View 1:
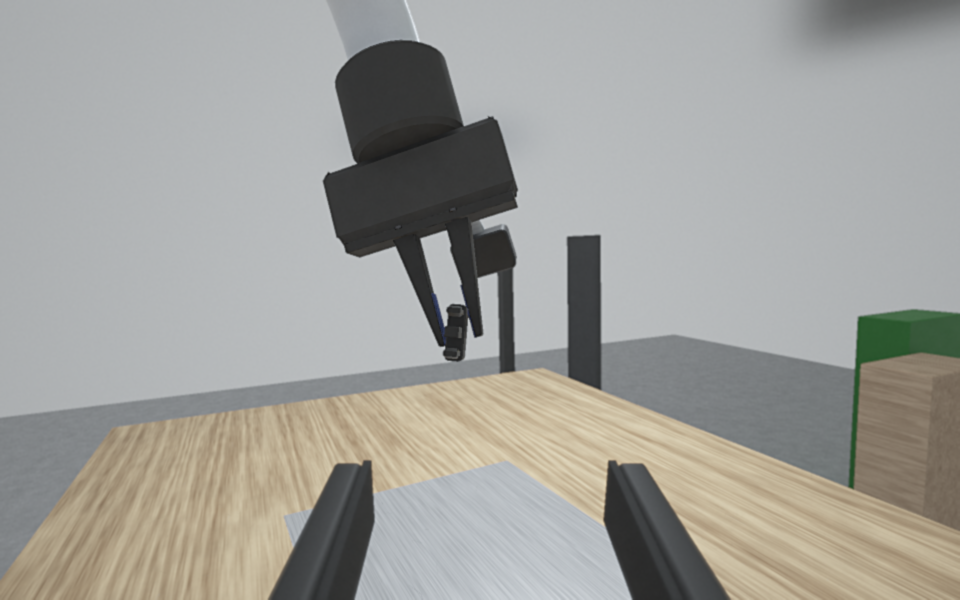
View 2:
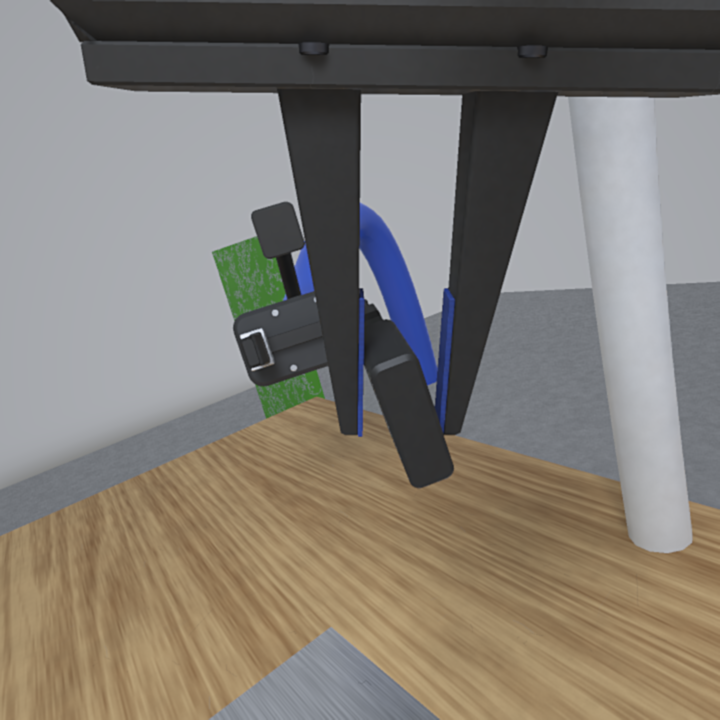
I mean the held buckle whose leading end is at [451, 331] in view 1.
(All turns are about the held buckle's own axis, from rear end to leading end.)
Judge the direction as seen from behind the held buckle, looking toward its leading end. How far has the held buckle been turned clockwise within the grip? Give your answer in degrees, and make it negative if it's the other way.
-20

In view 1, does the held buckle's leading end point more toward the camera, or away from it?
Toward

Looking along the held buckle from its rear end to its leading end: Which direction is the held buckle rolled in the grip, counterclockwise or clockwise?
Counterclockwise
